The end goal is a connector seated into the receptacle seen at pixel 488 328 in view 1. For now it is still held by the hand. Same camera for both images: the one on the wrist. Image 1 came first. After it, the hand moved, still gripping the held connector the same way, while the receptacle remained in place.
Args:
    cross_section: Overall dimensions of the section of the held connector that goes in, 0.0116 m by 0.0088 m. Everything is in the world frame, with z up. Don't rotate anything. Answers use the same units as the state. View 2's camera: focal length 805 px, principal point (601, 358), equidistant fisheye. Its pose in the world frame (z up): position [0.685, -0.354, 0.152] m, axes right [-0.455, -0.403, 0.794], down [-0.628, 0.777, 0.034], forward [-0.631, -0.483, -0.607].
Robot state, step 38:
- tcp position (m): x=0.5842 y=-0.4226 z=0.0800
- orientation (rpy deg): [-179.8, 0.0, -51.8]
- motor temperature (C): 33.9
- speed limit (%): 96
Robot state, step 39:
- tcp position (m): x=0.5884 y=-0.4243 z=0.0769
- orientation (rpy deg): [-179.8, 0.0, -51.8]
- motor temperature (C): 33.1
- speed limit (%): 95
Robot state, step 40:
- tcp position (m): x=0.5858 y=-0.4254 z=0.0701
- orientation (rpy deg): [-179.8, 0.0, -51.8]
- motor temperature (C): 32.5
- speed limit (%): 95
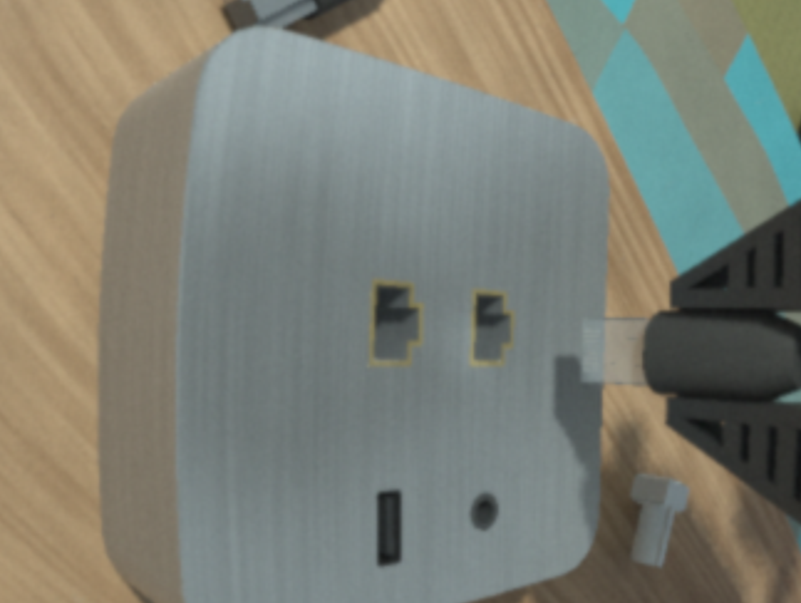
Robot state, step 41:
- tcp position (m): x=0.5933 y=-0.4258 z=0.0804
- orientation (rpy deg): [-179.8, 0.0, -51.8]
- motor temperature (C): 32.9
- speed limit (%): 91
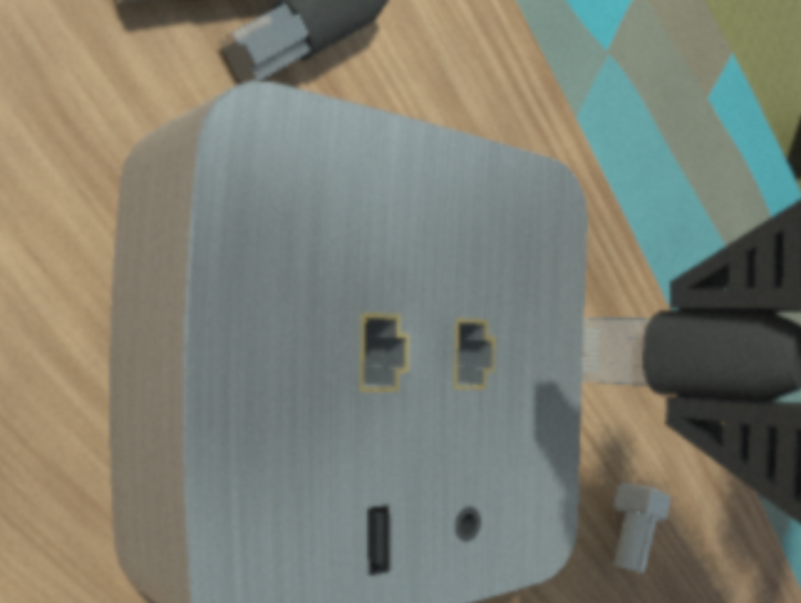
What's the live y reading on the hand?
-0.4258 m

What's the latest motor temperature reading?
32.9 C

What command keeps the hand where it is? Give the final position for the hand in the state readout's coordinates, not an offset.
x=0.5933 y=-0.4258 z=0.0804
